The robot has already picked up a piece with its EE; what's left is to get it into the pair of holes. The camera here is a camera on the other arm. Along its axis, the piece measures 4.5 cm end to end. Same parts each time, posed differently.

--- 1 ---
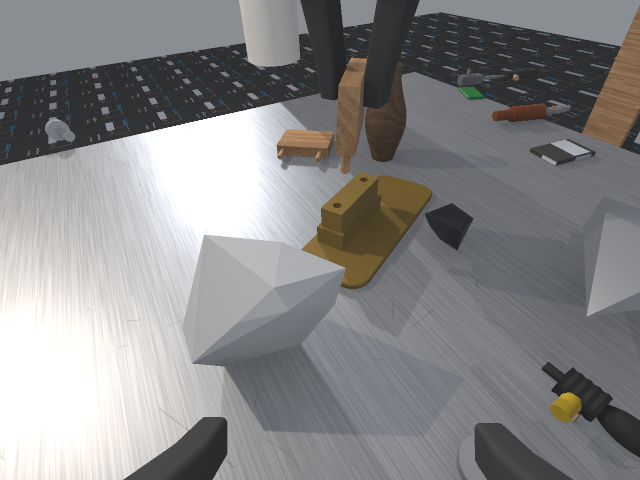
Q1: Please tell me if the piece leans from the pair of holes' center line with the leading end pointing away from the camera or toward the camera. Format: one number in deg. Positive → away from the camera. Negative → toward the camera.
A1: 0
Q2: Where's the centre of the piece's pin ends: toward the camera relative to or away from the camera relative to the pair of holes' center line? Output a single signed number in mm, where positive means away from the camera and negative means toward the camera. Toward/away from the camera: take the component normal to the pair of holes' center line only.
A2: -3.4
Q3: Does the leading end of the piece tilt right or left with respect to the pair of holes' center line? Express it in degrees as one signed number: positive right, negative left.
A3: -3
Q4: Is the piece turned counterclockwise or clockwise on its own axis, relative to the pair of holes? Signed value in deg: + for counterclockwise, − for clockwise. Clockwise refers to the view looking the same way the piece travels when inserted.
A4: 23
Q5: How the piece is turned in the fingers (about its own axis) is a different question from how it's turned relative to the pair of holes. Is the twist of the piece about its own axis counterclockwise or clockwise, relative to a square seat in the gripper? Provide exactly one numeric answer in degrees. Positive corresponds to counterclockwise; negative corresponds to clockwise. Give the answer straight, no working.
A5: 23
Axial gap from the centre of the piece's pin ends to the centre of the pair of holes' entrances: 24.6 mm

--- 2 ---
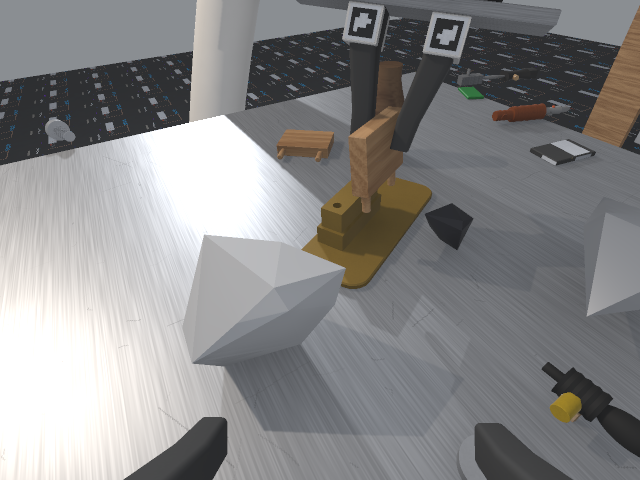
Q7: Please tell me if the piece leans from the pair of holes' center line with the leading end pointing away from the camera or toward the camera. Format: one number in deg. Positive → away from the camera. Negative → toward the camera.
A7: -3
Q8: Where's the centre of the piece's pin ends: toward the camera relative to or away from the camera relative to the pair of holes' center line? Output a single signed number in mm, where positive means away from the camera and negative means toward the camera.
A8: -5.4
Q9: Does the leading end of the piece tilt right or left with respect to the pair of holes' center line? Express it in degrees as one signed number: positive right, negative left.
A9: 5
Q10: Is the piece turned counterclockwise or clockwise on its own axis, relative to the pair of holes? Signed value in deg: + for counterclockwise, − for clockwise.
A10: 0
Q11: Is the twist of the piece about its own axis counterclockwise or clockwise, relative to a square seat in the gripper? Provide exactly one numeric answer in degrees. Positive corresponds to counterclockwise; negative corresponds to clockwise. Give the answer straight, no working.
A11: -12
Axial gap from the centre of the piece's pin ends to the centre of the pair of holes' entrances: 0.4 mm
